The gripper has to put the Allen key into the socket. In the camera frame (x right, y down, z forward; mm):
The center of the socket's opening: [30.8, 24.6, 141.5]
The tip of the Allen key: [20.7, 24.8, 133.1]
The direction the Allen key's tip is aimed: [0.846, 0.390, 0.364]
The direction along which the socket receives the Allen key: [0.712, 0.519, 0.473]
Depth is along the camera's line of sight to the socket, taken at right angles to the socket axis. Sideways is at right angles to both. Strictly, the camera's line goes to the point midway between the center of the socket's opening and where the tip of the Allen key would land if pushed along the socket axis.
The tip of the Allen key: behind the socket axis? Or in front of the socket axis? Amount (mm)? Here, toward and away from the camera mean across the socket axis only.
3.3 mm in front

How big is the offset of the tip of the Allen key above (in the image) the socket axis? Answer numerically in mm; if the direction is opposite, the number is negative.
-6.3

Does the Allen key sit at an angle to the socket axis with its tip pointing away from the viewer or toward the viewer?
toward

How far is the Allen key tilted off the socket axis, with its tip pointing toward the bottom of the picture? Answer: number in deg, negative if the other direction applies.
-10.2
